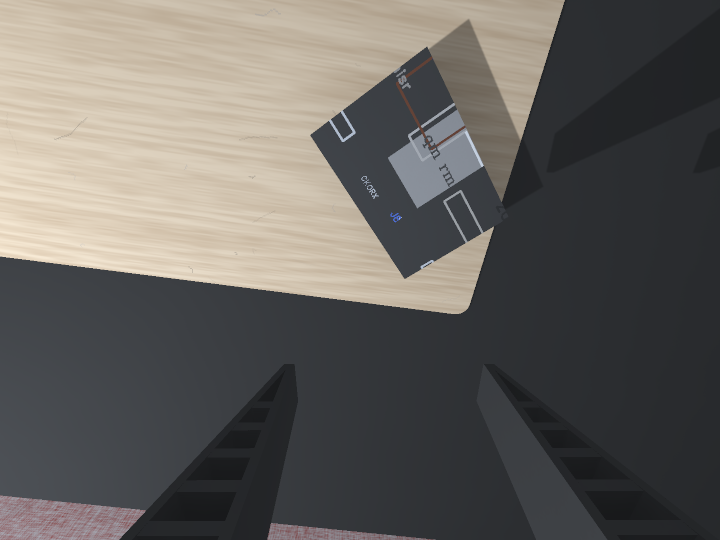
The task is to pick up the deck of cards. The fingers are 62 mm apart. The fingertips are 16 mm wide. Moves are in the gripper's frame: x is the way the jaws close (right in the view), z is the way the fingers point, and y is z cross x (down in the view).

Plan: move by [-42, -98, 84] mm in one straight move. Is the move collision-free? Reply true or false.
false
